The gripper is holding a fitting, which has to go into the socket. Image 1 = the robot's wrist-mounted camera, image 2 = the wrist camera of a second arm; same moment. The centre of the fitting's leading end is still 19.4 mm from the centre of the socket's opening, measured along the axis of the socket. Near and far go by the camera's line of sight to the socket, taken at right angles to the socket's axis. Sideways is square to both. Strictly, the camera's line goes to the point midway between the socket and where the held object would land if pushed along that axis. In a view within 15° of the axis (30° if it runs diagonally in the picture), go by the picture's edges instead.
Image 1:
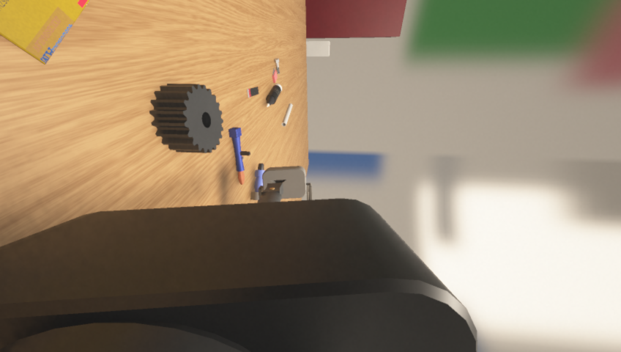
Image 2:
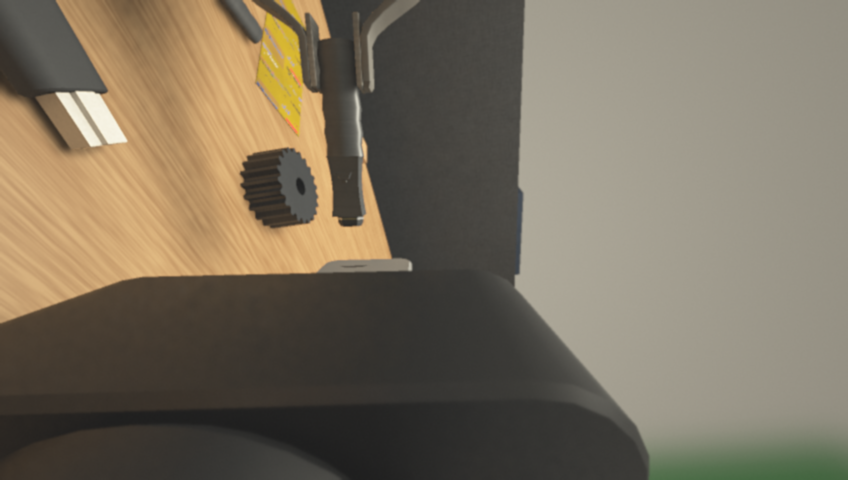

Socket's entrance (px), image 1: (278, 181)
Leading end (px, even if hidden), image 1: (276, 186)
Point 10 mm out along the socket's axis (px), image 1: (277, 184)
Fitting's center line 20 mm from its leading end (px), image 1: (273, 193)
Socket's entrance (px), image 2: (353, 266)
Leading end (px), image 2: (350, 226)
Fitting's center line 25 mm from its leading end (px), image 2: (346, 171)
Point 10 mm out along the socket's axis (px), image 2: (352, 246)
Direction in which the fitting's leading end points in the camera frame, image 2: [0.02, 0.98, 0.22]
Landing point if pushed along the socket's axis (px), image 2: (353, 266)
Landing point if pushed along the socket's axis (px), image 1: (278, 181)
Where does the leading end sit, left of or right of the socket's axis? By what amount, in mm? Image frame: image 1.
0 mm
